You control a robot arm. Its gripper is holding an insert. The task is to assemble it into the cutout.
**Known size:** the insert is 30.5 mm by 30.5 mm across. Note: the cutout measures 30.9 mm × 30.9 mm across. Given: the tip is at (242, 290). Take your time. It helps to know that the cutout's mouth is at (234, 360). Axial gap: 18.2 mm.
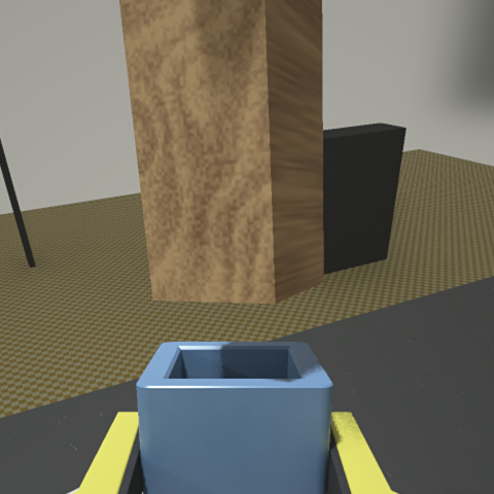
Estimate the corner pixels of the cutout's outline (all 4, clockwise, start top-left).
(180, 346), (288, 346), (302, 377), (166, 377)
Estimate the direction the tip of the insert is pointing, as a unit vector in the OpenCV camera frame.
[0.06, 0.95, 0.31]
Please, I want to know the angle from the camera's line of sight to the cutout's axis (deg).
75°
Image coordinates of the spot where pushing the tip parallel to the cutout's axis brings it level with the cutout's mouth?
(242, 363)
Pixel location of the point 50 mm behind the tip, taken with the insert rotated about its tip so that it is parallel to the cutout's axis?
(243, 52)
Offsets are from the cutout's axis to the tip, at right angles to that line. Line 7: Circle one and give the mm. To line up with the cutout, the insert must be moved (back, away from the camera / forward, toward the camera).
Back, away from the camera, 3.3 mm
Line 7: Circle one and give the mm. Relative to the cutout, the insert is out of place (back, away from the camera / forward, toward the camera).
Forward, toward the camera, 3.3 mm
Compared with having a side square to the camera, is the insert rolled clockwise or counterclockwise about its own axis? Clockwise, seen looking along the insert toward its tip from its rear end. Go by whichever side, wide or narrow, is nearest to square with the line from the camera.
Clockwise
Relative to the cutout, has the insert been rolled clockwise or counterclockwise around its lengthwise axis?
Clockwise
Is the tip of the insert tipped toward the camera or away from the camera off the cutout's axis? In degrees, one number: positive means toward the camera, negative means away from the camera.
-1
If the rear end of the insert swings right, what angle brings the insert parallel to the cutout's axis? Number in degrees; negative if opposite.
3
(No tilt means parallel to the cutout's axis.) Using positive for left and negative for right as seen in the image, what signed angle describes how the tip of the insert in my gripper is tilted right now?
-3°
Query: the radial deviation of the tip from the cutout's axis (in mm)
3.8 mm
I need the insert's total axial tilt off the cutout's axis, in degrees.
4°
